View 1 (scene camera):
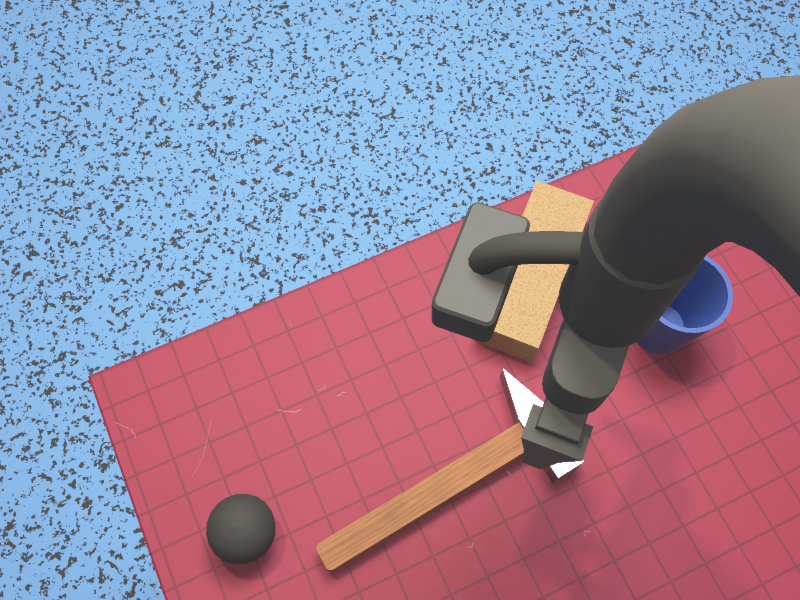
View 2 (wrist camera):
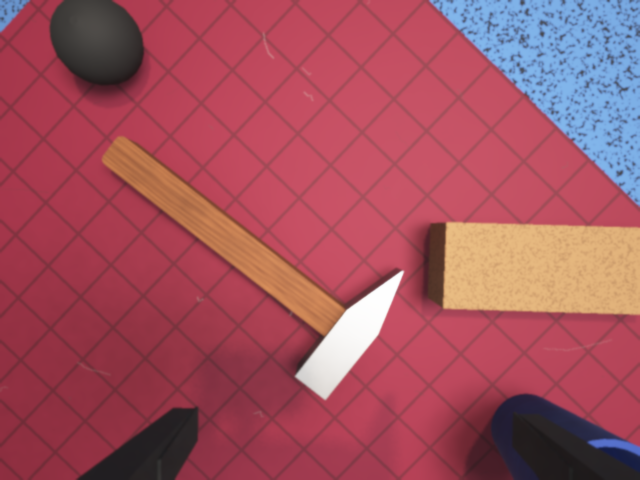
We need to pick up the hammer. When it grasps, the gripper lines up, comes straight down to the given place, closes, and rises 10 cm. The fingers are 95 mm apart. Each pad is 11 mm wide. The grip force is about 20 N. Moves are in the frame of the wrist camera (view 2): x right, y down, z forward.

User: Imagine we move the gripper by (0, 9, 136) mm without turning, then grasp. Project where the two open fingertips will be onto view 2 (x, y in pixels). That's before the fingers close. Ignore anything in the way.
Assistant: (262, 341) and (411, 344)

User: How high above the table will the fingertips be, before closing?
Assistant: 6 mm

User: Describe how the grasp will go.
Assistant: It's held firmly, and lifts cleanly.

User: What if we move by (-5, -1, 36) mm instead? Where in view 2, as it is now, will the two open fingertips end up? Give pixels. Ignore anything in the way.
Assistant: (212, 378) and (455, 383)

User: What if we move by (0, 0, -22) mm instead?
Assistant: (171, 463) and (555, 471)
